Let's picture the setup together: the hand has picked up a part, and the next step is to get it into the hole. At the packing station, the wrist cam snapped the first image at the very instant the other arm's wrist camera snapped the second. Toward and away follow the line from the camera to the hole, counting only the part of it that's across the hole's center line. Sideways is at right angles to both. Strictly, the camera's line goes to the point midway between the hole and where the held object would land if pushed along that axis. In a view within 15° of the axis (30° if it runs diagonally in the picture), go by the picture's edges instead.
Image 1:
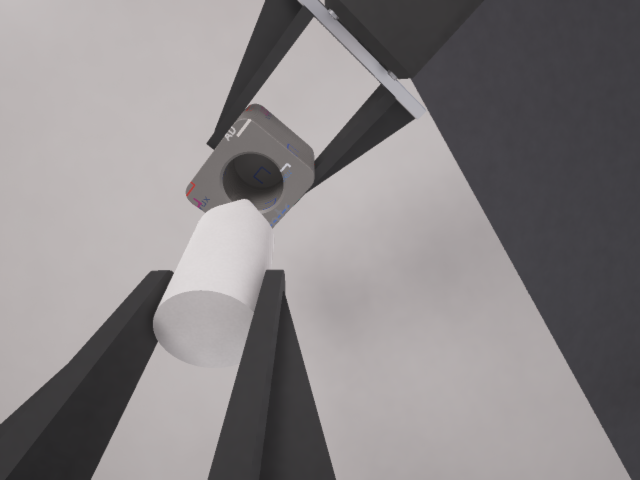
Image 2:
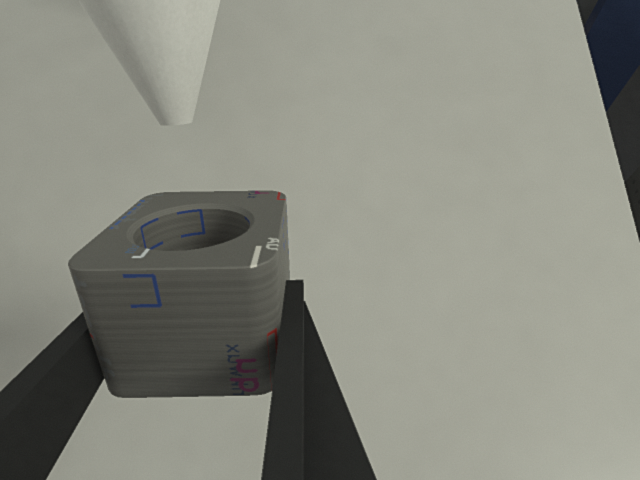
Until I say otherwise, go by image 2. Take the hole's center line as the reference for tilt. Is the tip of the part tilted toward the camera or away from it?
toward
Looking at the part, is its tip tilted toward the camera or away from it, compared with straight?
toward
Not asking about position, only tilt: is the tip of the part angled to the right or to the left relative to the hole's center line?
Right
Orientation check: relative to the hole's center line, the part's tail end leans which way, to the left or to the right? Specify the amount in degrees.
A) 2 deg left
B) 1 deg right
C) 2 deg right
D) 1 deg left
A
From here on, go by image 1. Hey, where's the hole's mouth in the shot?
(252, 184)
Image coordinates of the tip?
(244, 206)
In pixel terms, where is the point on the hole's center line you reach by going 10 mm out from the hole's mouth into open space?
(249, 192)
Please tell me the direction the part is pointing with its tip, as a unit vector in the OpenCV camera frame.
[-0.02, -0.54, 0.84]
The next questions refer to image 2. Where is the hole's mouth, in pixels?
(192, 223)
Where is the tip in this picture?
(176, 123)
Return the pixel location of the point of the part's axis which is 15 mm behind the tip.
(162, 51)
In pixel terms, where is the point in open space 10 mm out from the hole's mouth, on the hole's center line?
(186, 186)
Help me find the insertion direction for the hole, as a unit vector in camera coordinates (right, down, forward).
[0.01, 0.90, 0.43]
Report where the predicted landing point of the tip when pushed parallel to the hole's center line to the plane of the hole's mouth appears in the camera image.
(192, 223)
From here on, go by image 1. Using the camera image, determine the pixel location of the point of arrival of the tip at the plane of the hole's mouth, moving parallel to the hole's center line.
(252, 184)
